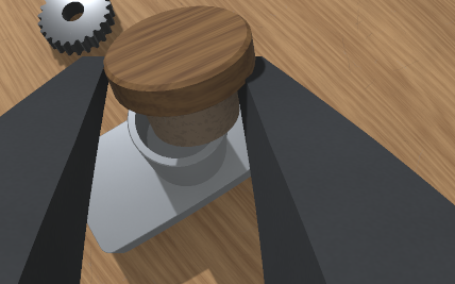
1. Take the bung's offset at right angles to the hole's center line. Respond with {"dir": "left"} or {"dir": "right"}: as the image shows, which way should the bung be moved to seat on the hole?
{"dir": "left"}
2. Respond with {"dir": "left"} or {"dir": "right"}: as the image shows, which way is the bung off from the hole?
{"dir": "right"}
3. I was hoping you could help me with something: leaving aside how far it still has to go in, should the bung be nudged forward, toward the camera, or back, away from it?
back
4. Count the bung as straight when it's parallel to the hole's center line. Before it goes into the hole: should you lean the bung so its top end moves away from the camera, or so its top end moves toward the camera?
toward
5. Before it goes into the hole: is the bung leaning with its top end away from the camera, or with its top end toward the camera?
away
